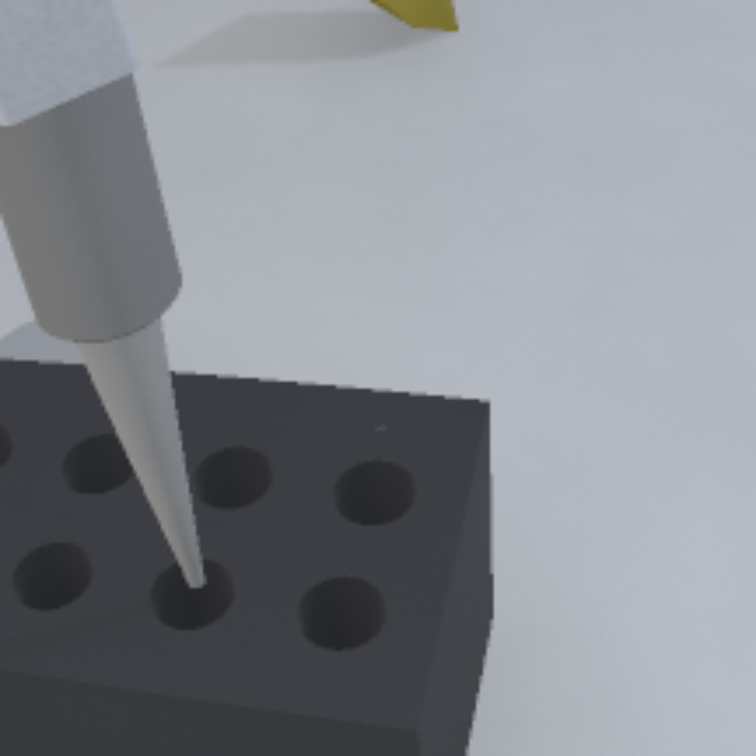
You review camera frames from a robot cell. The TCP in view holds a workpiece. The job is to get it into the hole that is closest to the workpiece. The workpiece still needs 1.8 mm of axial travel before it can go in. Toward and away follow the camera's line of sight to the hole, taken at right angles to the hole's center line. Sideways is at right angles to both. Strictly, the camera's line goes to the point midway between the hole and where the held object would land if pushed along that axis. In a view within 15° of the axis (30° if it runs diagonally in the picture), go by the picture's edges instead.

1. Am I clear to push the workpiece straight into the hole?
Not yet. Tilt the workpiece's back end 5° to the near side, pivoting on its leading end. Move the workpiece 1.1 mm left. Then slide it straight in.
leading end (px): x=196, y=582
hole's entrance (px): x=191, y=593
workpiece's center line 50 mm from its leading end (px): x=97, y=258
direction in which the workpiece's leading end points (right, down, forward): [0.08, 0.66, 0.75]
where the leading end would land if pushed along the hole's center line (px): x=199, y=590
